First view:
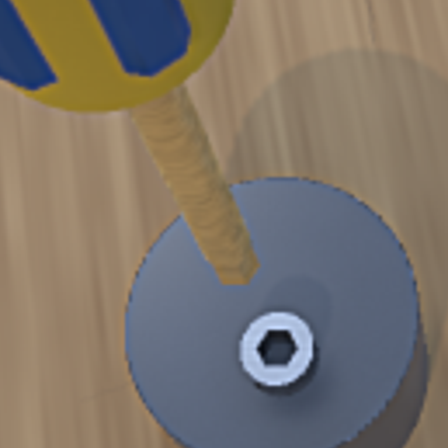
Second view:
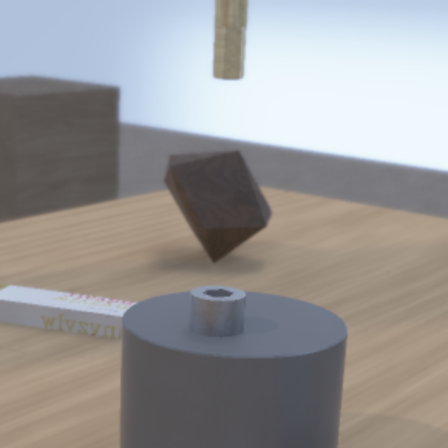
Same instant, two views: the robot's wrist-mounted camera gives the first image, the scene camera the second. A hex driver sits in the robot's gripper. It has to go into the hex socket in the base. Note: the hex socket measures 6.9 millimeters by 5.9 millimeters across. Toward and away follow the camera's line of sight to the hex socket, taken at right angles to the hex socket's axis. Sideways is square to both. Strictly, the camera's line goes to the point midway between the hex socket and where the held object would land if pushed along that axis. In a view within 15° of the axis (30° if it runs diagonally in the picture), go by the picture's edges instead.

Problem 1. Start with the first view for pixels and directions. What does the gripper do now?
It's lined up and straight, so guide it straight in.
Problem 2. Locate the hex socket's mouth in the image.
(277, 348)
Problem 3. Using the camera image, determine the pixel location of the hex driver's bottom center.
(237, 266)
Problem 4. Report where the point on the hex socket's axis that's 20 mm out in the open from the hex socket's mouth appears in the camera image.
(260, 313)
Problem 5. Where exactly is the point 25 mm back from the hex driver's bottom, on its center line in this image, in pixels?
(208, 206)
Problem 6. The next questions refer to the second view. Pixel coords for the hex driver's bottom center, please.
(228, 78)
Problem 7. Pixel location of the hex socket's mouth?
(218, 293)
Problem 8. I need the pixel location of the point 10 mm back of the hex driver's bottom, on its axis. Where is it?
(230, 25)
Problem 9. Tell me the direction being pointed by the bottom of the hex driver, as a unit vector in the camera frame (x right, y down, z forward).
[-0.05, 0.94, 0.34]
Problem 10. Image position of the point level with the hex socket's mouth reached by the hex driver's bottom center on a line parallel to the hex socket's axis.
(217, 292)
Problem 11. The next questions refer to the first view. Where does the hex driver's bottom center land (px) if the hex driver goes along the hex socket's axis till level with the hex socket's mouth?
(276, 348)
